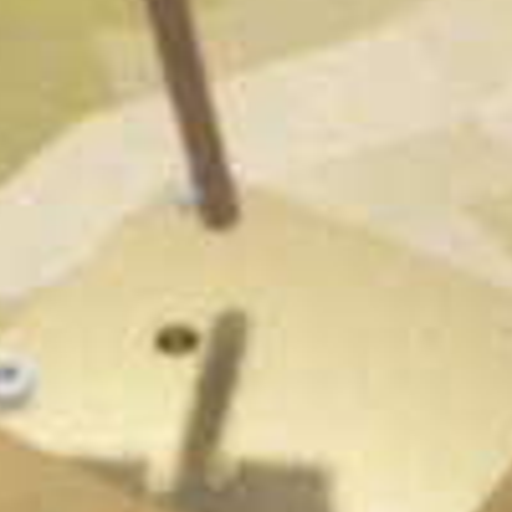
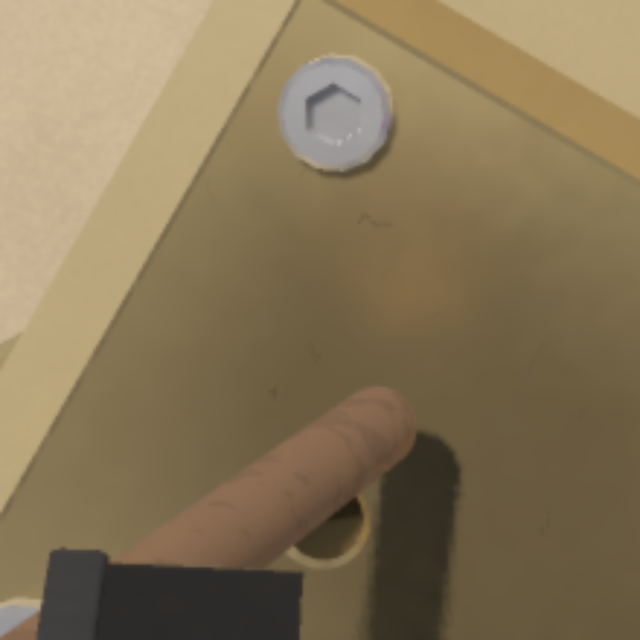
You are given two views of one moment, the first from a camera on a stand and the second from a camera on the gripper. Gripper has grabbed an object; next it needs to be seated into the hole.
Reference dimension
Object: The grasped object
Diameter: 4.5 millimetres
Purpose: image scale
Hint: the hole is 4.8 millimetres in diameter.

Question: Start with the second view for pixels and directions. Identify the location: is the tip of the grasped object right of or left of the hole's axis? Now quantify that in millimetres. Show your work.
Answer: Tip at (380,424), hole at (321,521)
Gap along the axis ≈ 10.4 mm
Pushed straight in, it lands at (403,386)
Its miss has a component of 81.3 px right
Scale that way ≈ 16.79 px/mm
Offset = 81.3 / 16.79 = 4.8 mm
Final answer: 4.8 mm right
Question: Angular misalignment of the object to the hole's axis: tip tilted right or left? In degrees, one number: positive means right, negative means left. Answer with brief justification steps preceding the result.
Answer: Tip at (380,424)
30 mm back along its center line: (195,561)
If it were straight, that would be at (294,565)
The difference has a component of 100.3 px left
At about 21.4 px/mm, that's 100.3 / 21.4 = 4.7 mm
Its rear end leans asin(4.7 / 30) = 9° that way, so its tip points right
Final answer: 9
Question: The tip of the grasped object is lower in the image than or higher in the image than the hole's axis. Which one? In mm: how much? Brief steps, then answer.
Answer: Tip at (380,424), hole at (321,521)
Gap along the axis ≈ 10.4 mm
Pushed straight in, it lands at (403,386)
Its miss has a component of 135.5 px up in the image
Scale that way ≈ 16.89 px/mm
Offset = 135.5 / 16.89 = 8.0 mm
Final answer: 8.0 mm higher
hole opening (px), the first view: (176,339)
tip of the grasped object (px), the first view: (222,221)
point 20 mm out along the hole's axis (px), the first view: (168,201)
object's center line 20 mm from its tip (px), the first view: (186,79)
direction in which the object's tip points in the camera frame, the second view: [0.22, 0.00, 0.98]
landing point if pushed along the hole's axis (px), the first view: (225,291)
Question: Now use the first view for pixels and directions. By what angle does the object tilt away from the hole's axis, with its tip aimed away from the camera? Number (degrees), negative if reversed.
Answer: -1
